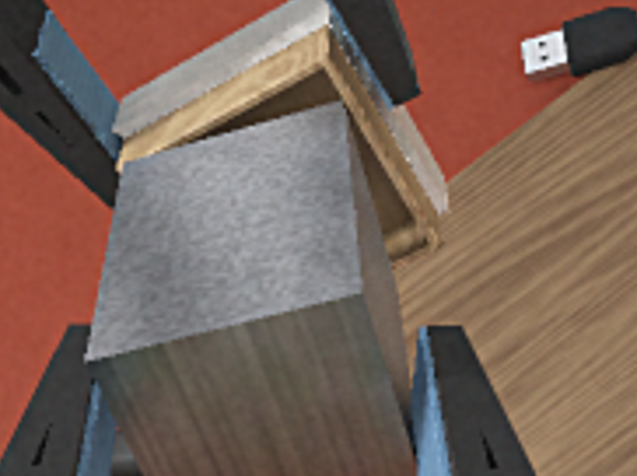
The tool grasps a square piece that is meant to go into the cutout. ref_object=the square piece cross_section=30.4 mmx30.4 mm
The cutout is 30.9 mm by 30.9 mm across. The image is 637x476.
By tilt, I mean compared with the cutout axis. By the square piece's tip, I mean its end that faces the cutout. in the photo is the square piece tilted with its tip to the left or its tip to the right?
left
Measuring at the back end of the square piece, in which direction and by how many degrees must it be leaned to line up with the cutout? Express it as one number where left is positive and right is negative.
+2°
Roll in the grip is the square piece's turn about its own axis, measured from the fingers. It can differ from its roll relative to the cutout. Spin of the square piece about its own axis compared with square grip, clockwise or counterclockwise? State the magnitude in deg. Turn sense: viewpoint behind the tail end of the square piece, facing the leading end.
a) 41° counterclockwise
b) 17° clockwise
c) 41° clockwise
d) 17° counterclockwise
d
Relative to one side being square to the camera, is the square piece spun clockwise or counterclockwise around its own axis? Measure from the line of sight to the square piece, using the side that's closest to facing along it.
counterclockwise
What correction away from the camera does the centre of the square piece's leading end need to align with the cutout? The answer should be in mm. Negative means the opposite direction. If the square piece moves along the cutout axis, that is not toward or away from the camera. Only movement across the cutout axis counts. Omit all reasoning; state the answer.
-1
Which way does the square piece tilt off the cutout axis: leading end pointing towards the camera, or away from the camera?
towards
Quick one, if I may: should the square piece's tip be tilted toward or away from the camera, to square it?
Away
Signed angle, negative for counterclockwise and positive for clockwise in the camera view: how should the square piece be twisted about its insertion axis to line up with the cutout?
-14°
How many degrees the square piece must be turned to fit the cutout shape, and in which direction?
14° counterclockwise
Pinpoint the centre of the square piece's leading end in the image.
(265, 226)
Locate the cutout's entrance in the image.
(281, 210)
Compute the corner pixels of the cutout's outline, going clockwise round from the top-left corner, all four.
(129, 174), (324, 66), (430, 244), (245, 332)
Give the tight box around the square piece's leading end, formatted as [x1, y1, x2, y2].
[122, 99, 397, 335]
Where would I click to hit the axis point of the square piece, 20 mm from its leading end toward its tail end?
(264, 311)
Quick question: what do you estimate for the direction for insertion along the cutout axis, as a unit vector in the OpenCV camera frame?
[0.05, -0.62, 0.78]
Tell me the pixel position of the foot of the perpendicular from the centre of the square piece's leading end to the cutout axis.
(281, 223)
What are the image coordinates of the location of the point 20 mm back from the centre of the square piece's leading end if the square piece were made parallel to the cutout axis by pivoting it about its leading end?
(259, 307)
